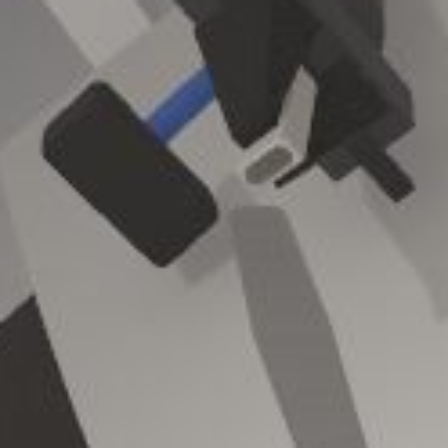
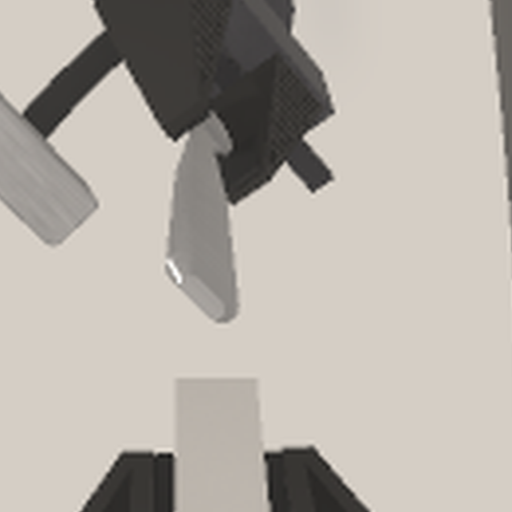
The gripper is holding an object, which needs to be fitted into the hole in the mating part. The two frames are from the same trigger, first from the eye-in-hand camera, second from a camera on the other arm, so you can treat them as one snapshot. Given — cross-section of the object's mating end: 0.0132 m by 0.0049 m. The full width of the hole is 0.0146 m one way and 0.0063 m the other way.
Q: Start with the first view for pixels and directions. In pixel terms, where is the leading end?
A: (256, 211)

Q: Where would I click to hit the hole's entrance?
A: (268, 166)

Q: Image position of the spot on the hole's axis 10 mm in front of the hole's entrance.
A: (263, 184)

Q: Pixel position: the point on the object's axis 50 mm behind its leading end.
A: (284, 304)

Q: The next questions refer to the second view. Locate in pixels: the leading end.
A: (202, 297)

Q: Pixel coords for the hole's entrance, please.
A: (217, 428)

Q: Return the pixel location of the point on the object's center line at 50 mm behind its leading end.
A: (201, 202)

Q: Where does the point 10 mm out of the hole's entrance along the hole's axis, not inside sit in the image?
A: (214, 371)

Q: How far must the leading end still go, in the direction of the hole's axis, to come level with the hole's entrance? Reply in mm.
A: 26.9 mm

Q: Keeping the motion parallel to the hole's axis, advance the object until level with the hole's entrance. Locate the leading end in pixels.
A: (205, 436)

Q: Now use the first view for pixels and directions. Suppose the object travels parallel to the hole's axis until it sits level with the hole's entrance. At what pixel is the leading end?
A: (268, 159)

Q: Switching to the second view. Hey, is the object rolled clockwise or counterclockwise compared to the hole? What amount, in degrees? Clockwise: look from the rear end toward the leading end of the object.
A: Clockwise, 42 degrees

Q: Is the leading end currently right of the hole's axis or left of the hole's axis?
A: Left

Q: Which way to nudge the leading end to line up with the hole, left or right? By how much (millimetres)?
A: Right, 1.3 mm

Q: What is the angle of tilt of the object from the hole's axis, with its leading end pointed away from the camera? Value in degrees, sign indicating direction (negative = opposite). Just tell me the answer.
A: -17

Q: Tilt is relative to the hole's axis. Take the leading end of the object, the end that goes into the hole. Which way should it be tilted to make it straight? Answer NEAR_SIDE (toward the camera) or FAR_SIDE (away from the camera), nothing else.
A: FAR_SIDE
